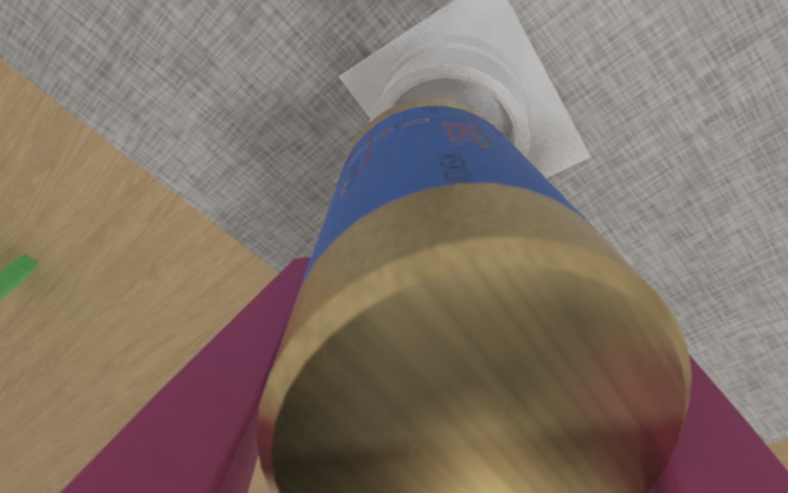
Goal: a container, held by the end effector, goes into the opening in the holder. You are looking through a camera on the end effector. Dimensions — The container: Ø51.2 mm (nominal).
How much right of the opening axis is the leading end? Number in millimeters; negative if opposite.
-3.0
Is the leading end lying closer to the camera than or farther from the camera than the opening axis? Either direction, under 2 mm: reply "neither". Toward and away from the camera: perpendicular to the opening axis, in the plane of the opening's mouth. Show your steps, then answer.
Leading end at [430, 182], opening at [448, 144]
Gap along the axis ≈ 44.5 mm
Pushed straight in, it lands at [445, 123]
Its miss has a component of 19.8 px closer to the camera
Scale that way ≈ 2.31 px/mm
Offset = 19.8 / 2.31 = 8.6 mm
So: Closer
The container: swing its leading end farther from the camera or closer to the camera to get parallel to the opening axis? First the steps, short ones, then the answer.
Leading end at [430, 182]
50 mm back along its center line: [450, 270]
If it were straight, that would be at [399, 309]
The difference has a component of 41.7 px closer to the camera
At about 3.64 px/mm, that's 41.7 / 3.64 = 11.5 mm
Its back end leans asin(11.5 / 50) = 13° that way, so its leading end points farther from the camera
So: Closer
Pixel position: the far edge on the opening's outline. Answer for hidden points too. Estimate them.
[435, 198]
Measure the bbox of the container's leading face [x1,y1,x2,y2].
[350, 104, 506, 252]
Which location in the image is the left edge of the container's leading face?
[351, 169]
